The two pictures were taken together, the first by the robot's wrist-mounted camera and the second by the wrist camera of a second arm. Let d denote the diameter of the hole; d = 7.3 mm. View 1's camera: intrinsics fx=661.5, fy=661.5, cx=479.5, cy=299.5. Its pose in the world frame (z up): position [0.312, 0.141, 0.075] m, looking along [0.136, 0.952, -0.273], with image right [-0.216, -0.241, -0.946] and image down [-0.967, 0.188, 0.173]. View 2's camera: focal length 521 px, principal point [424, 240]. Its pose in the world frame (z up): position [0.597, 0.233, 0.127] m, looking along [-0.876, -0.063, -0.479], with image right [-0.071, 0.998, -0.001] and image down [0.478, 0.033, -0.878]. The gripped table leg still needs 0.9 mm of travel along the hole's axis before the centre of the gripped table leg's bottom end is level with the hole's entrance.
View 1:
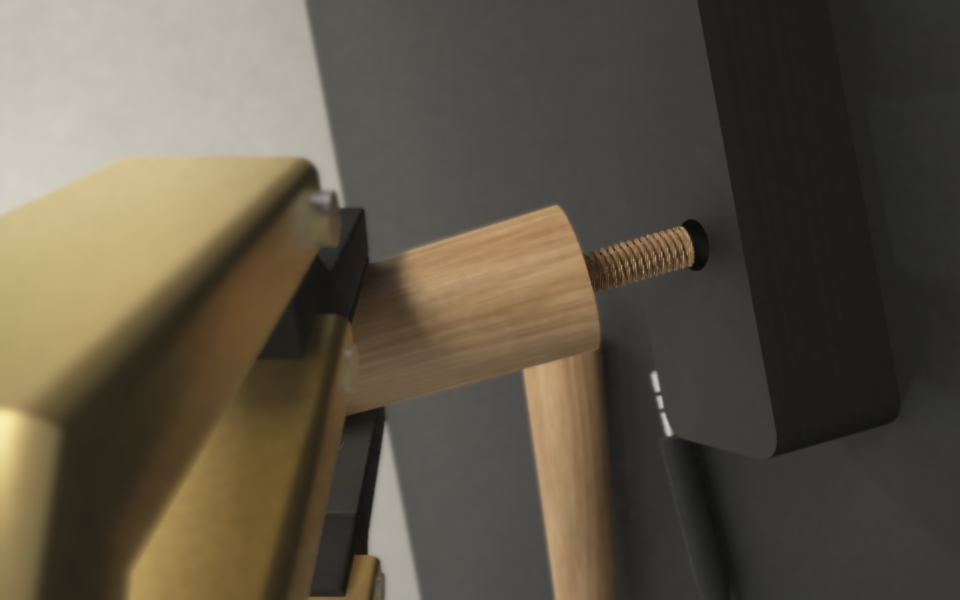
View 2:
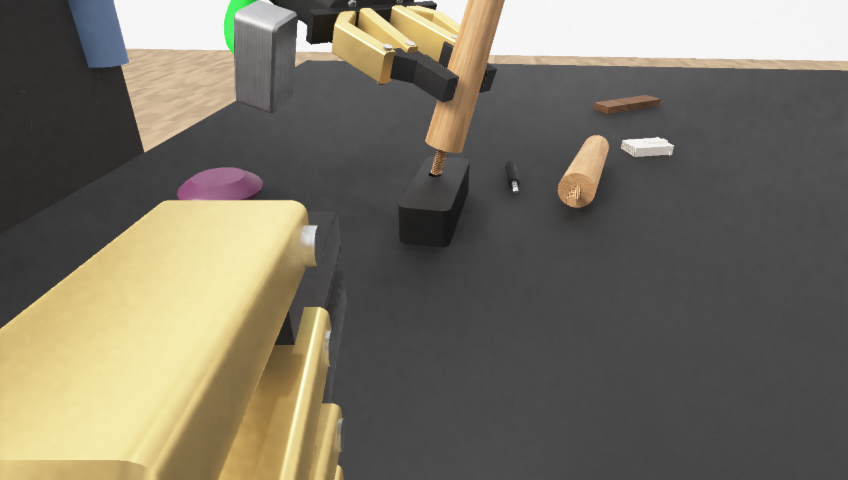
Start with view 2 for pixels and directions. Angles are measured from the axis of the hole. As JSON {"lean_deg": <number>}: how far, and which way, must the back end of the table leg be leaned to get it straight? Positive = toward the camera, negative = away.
{"lean_deg": 3}
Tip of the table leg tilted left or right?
Left
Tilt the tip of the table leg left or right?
Right
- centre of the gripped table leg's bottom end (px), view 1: [685, 245]
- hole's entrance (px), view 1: [693, 245]
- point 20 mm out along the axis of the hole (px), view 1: [561, 268]
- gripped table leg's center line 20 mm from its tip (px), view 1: [548, 285]
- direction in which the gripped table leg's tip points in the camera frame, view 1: [0.96, -0.28, 0.03]
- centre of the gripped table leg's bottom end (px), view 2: [435, 173]
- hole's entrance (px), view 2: [434, 174]
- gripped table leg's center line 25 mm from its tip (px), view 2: [448, 130]
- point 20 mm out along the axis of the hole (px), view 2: [435, 139]
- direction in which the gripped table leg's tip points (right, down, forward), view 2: [-0.26, 0.87, 0.42]
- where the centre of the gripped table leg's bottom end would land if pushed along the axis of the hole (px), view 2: [435, 174]
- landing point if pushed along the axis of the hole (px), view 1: [691, 245]
